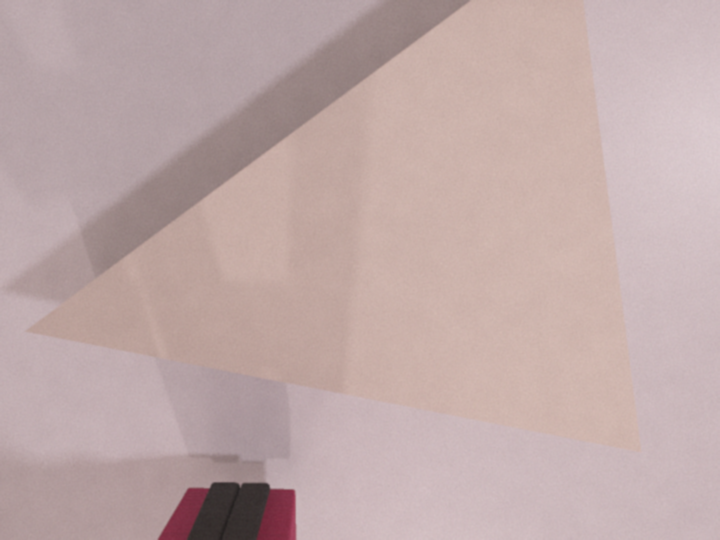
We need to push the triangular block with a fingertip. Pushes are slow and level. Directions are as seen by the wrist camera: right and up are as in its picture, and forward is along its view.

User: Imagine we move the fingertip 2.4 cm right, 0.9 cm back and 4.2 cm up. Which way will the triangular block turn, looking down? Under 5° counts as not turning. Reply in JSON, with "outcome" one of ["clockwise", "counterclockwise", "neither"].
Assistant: {"outcome": "neither"}

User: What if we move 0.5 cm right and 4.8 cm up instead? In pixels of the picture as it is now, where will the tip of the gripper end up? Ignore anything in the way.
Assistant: (265, 264)
